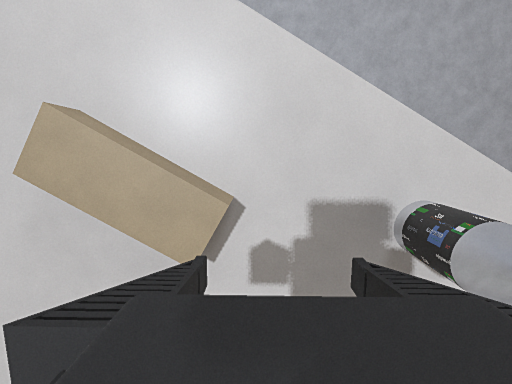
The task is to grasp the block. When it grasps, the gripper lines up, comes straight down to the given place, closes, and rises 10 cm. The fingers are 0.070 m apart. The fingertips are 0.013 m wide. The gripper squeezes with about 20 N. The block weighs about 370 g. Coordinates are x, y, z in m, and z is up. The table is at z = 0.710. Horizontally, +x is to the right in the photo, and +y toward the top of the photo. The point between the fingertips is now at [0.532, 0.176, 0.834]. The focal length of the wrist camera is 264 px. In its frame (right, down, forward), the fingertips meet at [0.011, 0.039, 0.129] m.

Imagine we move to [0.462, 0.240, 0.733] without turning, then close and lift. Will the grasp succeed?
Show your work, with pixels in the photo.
Open fingertips: [145, 143] and [229, 143]
Their height above the table: 0.023 m
Way in: a finger hits the block at [129, 151].
Answer: No.
